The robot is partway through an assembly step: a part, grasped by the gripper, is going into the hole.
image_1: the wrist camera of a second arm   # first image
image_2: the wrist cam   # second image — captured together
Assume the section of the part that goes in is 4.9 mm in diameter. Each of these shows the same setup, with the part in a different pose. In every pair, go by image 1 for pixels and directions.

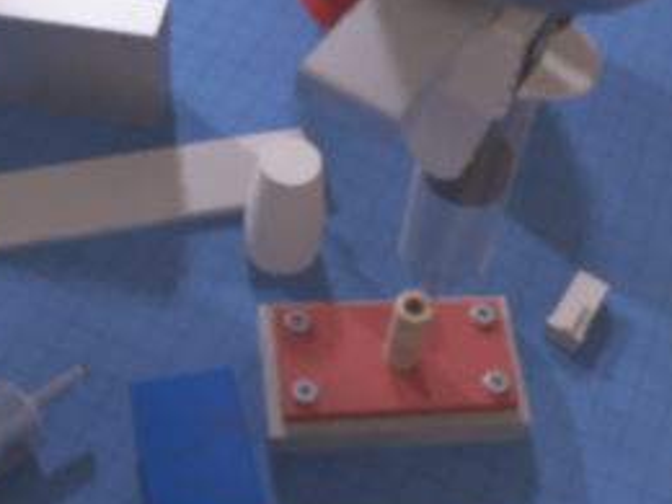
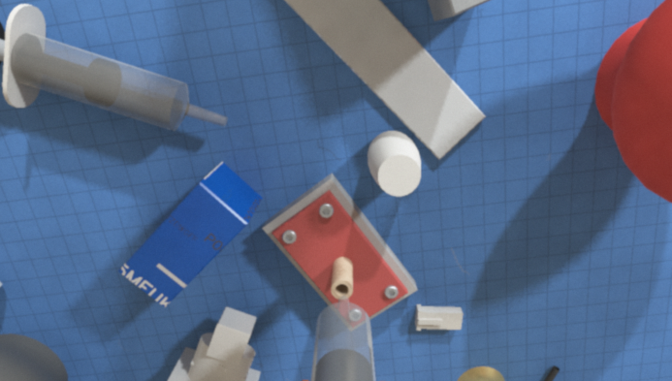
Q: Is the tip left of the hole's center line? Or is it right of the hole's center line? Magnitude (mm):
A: 2.9 mm right
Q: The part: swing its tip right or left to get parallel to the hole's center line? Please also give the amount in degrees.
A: 1° left
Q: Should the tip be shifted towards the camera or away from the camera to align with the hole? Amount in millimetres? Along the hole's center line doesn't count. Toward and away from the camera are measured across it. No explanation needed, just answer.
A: 0.0 mm
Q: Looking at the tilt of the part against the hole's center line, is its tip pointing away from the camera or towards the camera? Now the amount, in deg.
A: 1° towards
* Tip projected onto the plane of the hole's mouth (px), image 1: (426, 309)
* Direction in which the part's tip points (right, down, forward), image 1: [-0.05, 0.58, 0.81]
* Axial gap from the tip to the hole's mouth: 3.0 mm

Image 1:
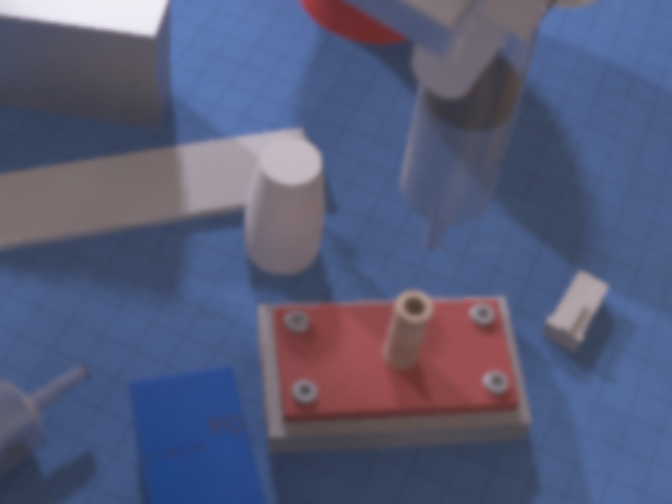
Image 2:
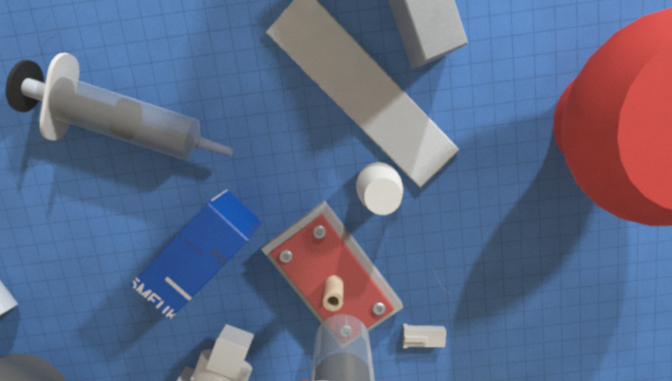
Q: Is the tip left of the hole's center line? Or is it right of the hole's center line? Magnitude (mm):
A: 0.1 mm right
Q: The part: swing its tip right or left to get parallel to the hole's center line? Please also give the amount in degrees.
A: 1° left
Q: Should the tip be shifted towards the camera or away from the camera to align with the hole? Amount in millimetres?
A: 4.2 mm towards
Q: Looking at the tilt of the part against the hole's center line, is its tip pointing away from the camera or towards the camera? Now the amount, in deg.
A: 1° towards
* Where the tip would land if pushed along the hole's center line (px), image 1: (419, 291)
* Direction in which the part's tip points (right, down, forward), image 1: [-0.04, 0.58, 0.81]
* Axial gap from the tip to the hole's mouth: 18.8 mm

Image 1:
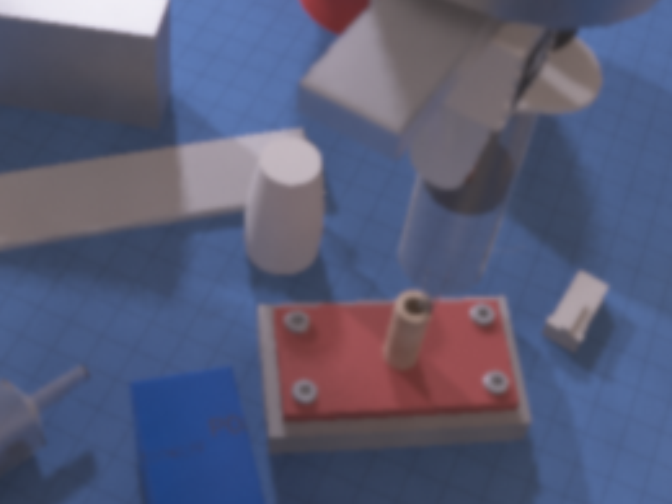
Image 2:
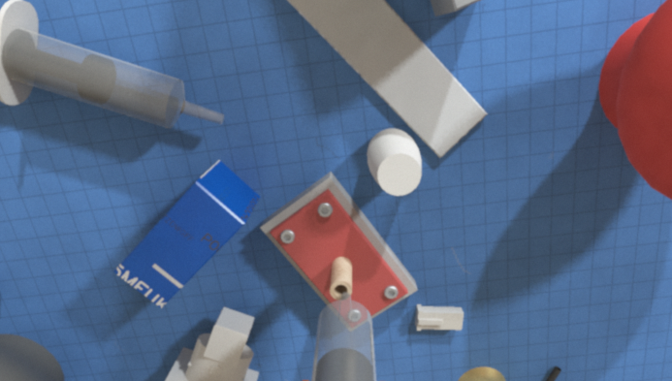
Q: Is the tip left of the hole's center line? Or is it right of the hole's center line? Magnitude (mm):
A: 2.8 mm right
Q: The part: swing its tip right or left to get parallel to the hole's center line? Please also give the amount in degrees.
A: 0°
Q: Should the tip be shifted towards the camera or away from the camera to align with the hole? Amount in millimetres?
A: 1.2 mm towards
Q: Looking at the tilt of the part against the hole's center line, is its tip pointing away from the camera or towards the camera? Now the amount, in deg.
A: 0°
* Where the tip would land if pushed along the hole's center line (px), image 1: (427, 305)
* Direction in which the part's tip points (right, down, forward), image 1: [-0.06, 0.56, 0.83]
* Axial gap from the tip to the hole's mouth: 0.2 mm

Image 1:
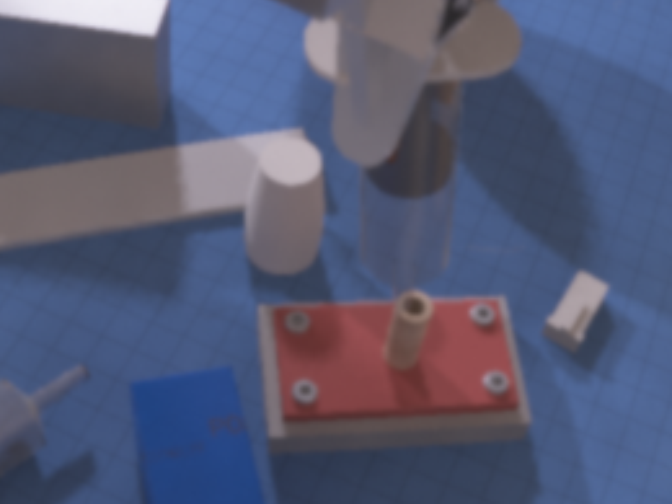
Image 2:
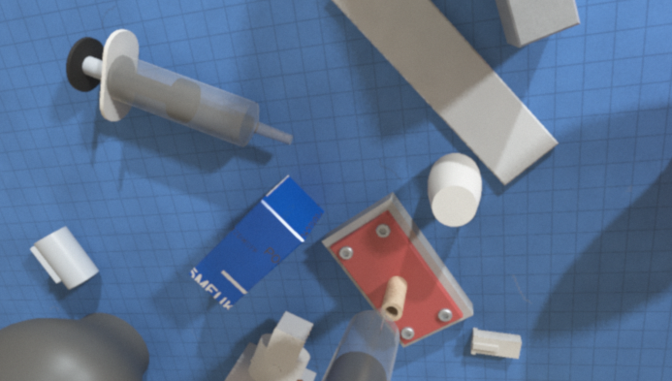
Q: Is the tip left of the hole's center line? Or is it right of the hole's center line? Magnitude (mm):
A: 2.8 mm left
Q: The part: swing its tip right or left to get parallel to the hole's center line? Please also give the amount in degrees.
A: 7° left
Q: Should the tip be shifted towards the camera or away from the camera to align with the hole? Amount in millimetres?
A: 3.2 mm away
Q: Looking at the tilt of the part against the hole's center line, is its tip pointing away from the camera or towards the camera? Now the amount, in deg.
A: 1° towards
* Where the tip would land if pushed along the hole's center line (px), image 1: (399, 313)
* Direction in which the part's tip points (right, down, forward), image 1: [0.06, 0.61, 0.79]
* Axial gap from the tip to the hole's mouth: 4.0 mm

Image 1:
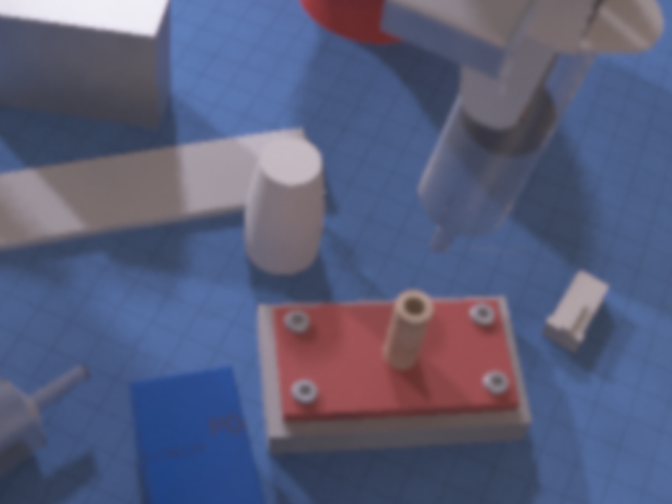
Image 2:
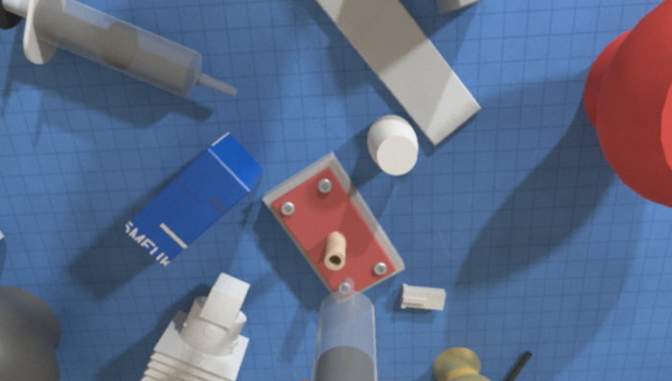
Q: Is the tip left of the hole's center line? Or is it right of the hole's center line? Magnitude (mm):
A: 1.5 mm right
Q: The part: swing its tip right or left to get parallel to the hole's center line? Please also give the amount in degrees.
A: 6° right
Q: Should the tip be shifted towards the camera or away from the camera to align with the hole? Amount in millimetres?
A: 5.4 mm towards
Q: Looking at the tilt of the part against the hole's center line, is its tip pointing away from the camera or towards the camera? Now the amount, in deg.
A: 2° away
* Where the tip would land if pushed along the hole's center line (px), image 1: (426, 289)
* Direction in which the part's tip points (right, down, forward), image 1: [-0.15, 0.50, 0.85]
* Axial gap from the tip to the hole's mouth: 17.1 mm
